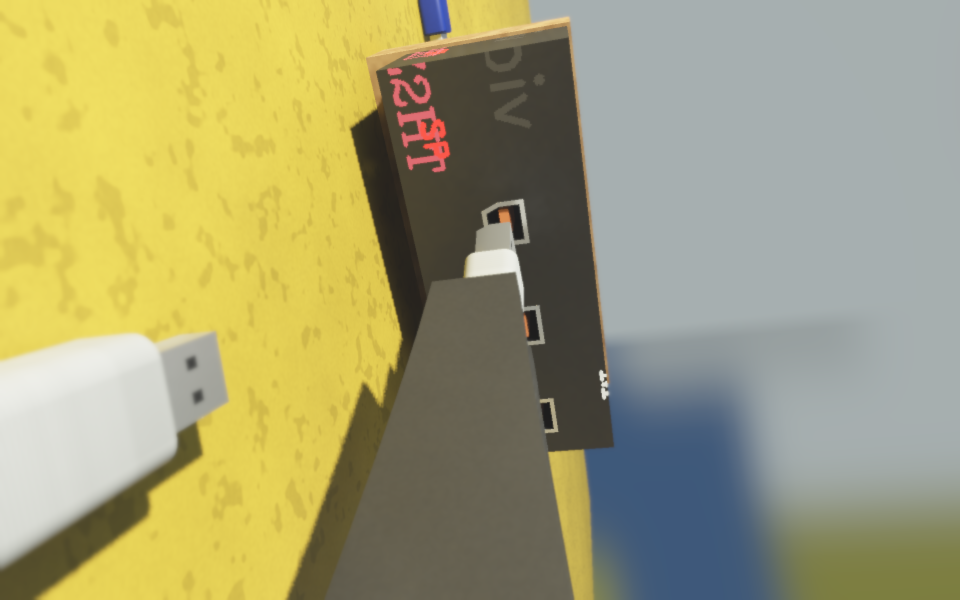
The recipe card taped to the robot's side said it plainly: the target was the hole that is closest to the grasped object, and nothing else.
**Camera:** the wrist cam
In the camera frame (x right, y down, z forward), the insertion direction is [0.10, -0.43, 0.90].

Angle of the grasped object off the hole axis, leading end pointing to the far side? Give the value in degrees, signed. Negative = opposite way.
-15
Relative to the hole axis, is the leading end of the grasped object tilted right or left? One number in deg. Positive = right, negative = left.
-6
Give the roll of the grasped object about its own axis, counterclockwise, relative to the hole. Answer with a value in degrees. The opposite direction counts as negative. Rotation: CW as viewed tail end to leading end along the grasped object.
0
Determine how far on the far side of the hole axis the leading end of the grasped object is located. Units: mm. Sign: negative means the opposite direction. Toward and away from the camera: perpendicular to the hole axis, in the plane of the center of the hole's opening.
0
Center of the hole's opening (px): (505, 224)
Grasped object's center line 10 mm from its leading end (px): (494, 267)
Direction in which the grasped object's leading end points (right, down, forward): [0.04, -0.66, 0.75]
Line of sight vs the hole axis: 20°
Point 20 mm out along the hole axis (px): (498, 257)
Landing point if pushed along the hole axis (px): (499, 224)
